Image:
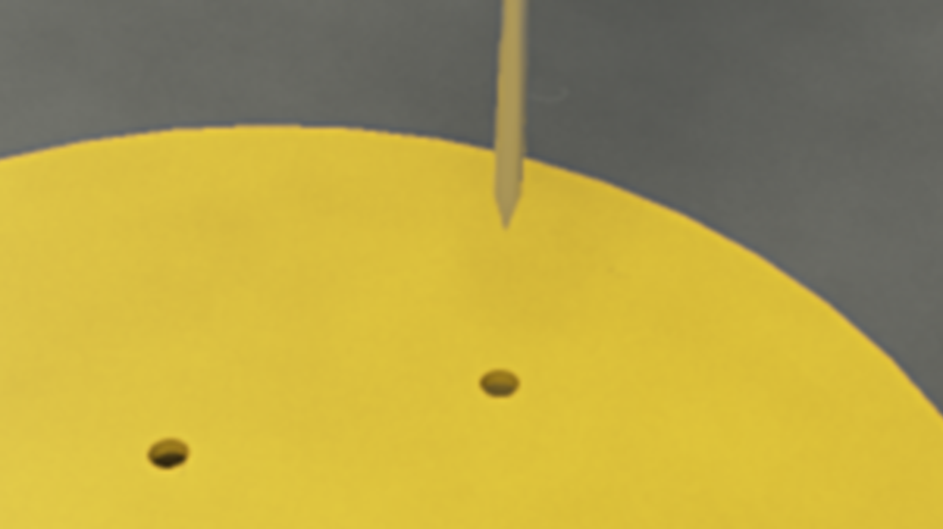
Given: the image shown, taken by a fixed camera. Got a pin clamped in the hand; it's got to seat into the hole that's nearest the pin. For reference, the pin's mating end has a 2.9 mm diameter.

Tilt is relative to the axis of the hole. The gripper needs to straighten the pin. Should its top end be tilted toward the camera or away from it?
toward
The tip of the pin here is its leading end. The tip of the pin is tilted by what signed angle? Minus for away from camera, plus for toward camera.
+7°
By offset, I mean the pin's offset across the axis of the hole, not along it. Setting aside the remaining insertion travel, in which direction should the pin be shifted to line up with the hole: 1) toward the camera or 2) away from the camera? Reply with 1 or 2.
2
